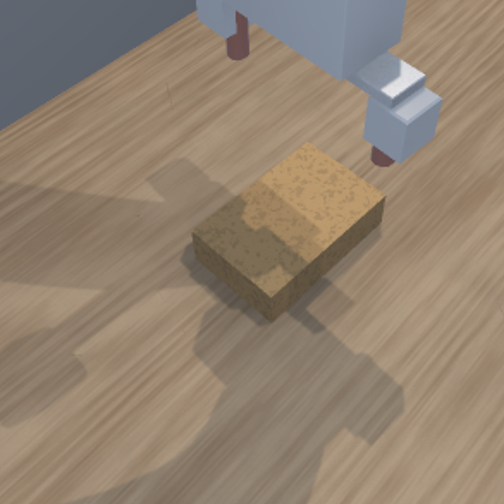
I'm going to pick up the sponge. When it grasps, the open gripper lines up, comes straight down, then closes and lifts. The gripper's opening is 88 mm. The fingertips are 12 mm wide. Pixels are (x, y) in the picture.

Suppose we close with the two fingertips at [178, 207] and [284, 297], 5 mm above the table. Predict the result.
A finger hits the sponge on the way in.
